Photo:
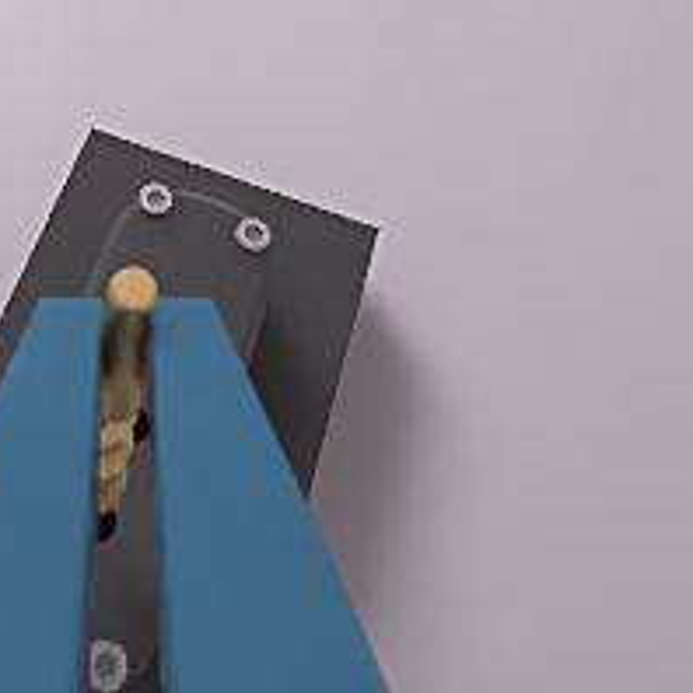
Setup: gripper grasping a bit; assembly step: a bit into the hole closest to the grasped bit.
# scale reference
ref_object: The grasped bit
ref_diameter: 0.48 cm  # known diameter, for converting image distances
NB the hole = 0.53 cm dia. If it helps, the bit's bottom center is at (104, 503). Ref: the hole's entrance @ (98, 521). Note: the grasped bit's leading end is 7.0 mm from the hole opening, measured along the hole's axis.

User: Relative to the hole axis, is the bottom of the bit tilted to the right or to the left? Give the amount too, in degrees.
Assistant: Left, 2 degrees
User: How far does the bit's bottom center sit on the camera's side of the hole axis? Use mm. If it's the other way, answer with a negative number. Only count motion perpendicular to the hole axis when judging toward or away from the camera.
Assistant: -0.3
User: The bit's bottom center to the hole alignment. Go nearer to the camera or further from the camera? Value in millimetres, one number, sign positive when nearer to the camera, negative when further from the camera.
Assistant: +0.3
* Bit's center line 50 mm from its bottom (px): (125, 349)
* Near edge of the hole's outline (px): (97, 543)
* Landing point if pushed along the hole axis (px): (104, 519)
